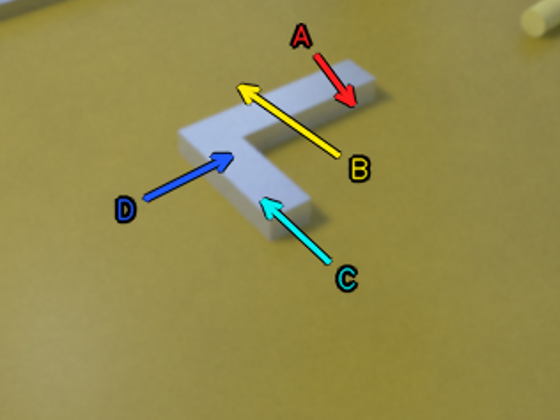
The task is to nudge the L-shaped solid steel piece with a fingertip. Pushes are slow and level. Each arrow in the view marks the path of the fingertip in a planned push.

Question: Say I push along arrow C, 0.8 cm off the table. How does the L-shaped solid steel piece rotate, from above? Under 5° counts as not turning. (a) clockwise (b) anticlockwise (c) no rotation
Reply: a
